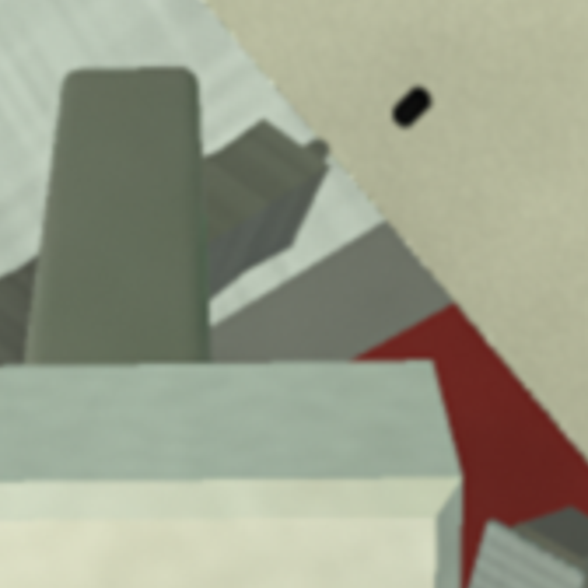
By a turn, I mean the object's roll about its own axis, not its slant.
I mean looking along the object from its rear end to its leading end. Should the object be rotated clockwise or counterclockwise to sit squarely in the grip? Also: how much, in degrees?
26 degrees counterclockwise
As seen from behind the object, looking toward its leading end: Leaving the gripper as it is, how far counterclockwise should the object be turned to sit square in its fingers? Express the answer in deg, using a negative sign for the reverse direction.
+26
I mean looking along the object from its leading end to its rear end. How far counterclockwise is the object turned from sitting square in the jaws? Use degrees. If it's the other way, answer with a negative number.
+26
